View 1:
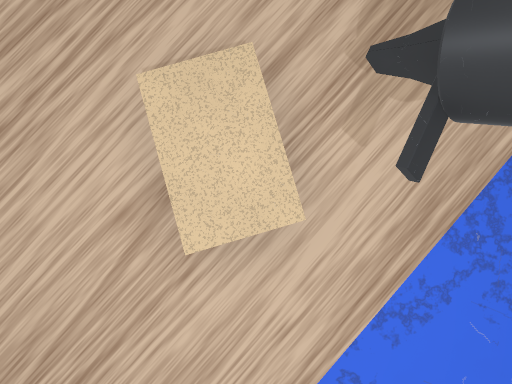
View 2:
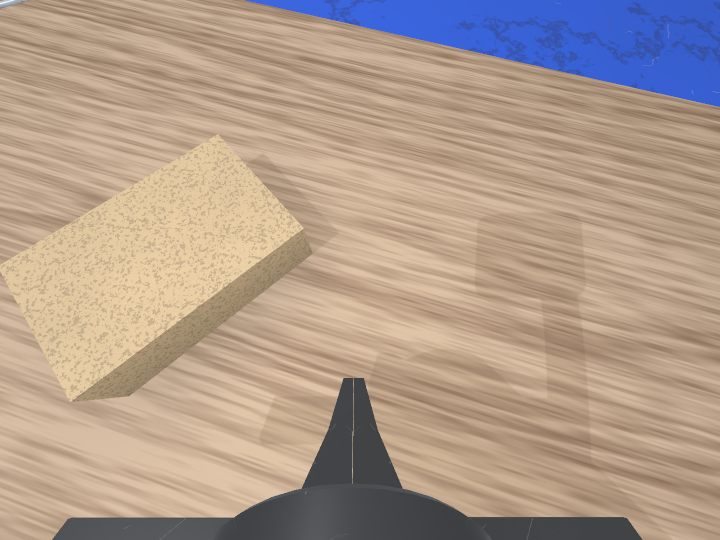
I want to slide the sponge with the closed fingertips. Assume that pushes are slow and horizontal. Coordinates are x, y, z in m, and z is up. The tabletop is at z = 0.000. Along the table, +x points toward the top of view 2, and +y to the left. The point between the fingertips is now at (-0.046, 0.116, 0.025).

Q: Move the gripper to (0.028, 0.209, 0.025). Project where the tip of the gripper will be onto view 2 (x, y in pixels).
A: (151, 218)

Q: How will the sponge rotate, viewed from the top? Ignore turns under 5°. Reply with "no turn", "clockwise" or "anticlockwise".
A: anticlockwise

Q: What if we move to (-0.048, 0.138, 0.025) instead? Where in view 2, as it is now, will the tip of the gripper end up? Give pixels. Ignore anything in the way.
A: (295, 398)

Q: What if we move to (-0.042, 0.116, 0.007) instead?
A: (353, 379)
